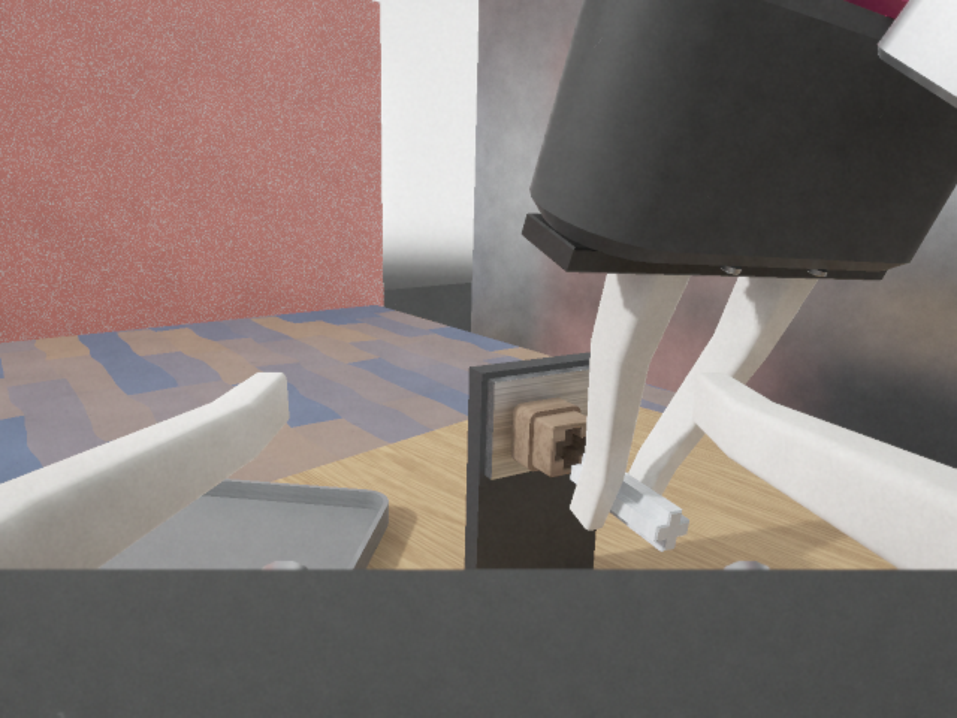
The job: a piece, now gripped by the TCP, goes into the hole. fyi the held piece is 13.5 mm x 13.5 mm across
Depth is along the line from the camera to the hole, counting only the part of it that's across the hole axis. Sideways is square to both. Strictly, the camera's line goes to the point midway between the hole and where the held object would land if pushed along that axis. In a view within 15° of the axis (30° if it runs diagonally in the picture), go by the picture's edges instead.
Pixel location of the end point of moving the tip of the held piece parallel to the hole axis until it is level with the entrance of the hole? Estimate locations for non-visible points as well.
(573, 462)

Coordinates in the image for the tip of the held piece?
(585, 469)

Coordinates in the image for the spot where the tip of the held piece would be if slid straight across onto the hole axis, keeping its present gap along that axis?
(585, 455)

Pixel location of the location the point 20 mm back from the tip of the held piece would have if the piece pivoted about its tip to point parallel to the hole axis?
(623, 491)

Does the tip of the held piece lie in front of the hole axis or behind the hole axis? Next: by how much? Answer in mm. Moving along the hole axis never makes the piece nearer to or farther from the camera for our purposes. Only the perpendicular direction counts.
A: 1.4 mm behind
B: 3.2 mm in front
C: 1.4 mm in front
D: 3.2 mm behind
D

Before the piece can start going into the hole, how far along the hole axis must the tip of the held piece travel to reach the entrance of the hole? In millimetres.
7.4 mm

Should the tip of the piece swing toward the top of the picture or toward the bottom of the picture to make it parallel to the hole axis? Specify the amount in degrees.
Down, 3.7°

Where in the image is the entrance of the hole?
(573, 448)

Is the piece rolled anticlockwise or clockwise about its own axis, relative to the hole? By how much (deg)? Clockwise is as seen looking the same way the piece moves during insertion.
Clockwise, 3.5°

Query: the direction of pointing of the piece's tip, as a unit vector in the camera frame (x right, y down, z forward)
[-0.46, -0.28, 0.84]

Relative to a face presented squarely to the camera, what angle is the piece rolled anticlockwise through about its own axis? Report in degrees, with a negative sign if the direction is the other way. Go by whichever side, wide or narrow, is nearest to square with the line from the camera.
34.0

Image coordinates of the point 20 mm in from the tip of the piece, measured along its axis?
(621, 494)

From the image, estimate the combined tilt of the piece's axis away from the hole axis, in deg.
3.7°
